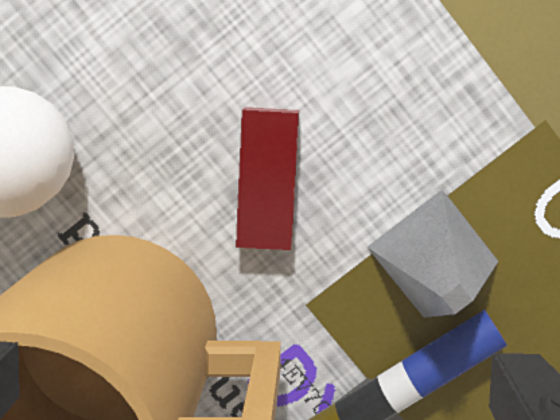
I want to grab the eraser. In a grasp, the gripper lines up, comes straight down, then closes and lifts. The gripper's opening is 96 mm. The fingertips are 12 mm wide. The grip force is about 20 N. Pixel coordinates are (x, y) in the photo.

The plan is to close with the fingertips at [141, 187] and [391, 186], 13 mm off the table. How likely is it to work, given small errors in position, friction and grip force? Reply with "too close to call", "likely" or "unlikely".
too close to call
